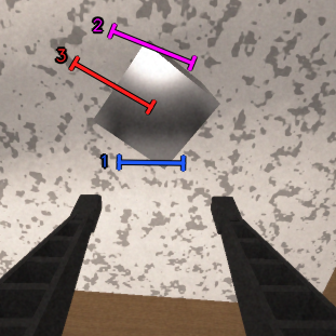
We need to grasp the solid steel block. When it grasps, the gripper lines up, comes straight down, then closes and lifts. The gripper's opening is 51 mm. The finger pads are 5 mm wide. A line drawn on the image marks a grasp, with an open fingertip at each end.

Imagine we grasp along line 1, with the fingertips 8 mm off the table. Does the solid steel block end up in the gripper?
No.
